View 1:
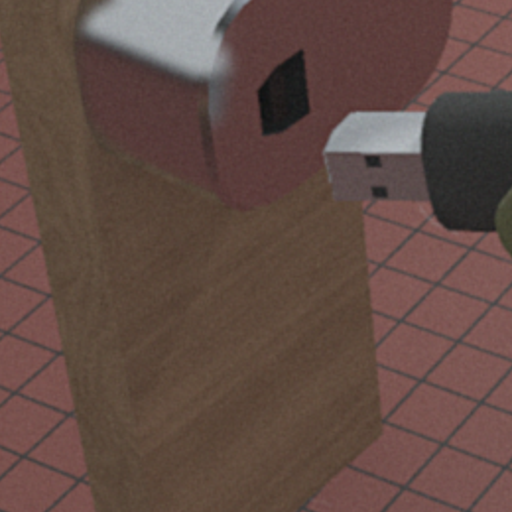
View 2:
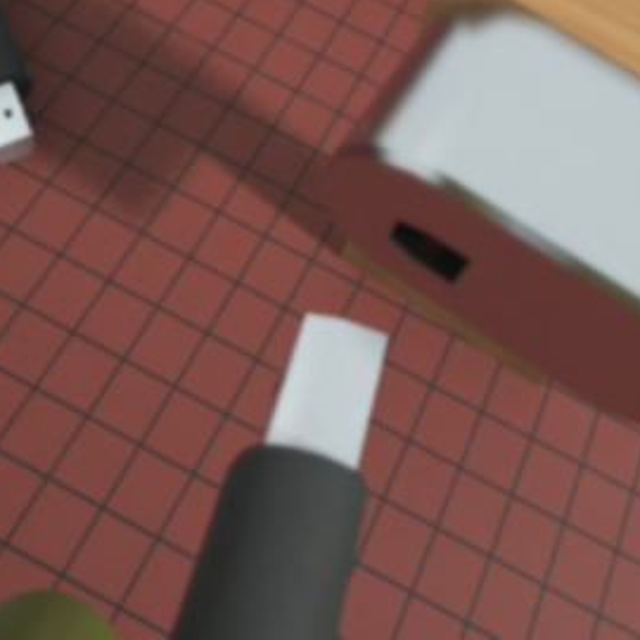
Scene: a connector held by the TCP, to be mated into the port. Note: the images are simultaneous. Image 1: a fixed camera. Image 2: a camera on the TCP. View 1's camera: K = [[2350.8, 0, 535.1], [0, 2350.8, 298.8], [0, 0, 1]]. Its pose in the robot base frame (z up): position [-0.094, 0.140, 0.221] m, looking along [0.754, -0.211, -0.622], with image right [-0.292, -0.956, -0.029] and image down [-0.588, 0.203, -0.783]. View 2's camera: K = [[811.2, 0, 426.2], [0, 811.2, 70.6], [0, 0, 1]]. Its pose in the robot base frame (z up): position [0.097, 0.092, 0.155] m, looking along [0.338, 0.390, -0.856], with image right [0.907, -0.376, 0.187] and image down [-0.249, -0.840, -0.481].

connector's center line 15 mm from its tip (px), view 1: (471, 162)

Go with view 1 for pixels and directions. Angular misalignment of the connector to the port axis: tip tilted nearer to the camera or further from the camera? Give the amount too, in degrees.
nearer, 4.5°

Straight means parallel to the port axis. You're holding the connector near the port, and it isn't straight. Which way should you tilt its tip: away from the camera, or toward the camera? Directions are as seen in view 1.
away
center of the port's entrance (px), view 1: (283, 97)

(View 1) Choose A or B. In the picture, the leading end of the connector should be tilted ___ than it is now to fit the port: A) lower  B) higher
B

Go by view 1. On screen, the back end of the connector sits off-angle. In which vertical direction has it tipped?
Up
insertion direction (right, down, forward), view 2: [0.50, -0.70, 0.50]
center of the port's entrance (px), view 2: (426, 251)
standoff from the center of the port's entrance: 10.4 mm
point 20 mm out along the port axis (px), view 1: (429, 155)
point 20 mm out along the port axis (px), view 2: (305, 451)
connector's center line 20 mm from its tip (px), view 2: (265, 587)
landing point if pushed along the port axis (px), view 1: (268, 130)

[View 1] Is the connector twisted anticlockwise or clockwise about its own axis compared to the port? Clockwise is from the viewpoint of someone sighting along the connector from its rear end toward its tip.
clockwise

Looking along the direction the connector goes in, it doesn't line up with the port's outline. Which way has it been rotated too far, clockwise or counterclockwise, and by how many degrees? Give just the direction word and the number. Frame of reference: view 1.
clockwise 6.6
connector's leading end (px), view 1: (342, 161)
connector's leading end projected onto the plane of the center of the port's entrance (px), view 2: (396, 243)
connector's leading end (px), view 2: (337, 335)
